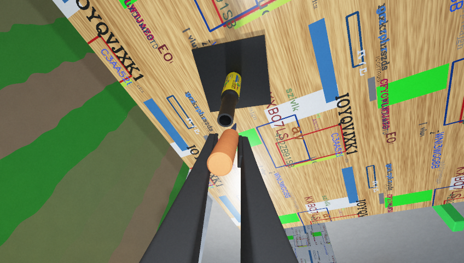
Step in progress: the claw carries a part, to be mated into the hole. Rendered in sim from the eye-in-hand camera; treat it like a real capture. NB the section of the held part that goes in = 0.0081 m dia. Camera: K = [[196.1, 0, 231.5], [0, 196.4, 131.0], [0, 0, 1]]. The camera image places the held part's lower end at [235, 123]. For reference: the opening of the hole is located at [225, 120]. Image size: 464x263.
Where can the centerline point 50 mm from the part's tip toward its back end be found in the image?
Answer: [229, 138]
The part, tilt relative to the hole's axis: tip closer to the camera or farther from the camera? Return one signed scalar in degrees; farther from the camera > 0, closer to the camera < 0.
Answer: 20
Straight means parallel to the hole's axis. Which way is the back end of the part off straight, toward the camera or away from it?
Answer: Toward the camera, by 20°.
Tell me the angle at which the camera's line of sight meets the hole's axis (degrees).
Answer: 33°
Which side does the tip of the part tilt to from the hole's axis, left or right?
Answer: Right
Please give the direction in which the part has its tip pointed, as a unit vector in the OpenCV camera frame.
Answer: [0.11, -0.26, 0.96]
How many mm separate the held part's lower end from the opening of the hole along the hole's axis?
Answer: 12 mm
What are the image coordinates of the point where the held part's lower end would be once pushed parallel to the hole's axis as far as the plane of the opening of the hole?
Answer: [236, 117]
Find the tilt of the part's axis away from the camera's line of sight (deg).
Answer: 14°
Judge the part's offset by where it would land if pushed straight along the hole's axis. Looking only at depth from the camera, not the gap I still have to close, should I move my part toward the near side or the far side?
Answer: Toward the far side.
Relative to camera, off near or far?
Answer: Near
